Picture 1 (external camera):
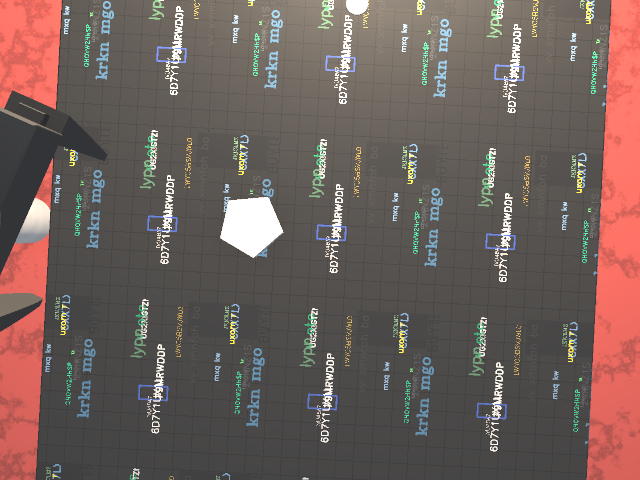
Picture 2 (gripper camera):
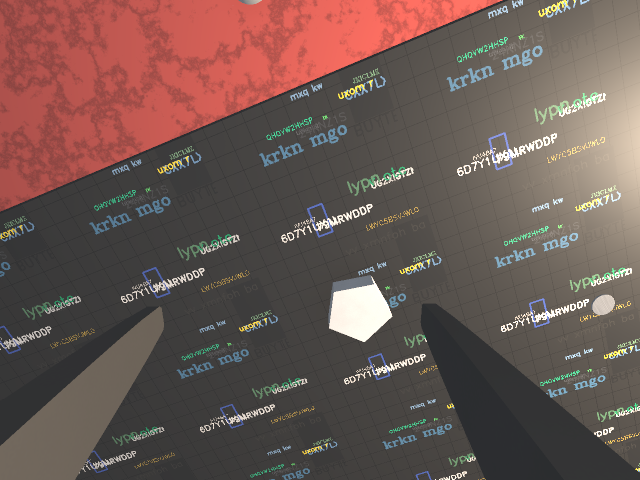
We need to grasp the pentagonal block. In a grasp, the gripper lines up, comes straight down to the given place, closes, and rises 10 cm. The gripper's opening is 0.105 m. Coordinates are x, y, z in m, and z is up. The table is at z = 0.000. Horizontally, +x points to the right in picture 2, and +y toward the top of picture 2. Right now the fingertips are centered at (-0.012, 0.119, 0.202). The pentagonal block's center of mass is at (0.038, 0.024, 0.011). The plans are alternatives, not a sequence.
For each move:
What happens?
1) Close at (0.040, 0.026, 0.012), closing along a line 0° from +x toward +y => It's held firmly, and lifts cleanly.
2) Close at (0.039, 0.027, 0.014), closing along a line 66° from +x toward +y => It's held firmly, and lifts cleanly.
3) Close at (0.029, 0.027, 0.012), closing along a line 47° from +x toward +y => It's held firmly, and lifts cleanly.
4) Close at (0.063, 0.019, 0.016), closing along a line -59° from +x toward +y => It's held firmly, and lifts cleanly.
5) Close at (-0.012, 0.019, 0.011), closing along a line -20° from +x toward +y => A finger hits the pentagonal block on the way in.
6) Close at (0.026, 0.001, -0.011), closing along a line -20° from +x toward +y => A finger hits the table on the way in.
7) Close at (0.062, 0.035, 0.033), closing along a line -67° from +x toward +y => The fingers miss it, and close on air.
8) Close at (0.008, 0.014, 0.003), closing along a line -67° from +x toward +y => A finger catches its edge, and pushes it aside.
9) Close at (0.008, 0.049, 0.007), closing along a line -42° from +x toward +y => A finger hits the pentagonal block on the way in.
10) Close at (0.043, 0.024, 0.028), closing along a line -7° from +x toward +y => The fingers miss it, and close on air.
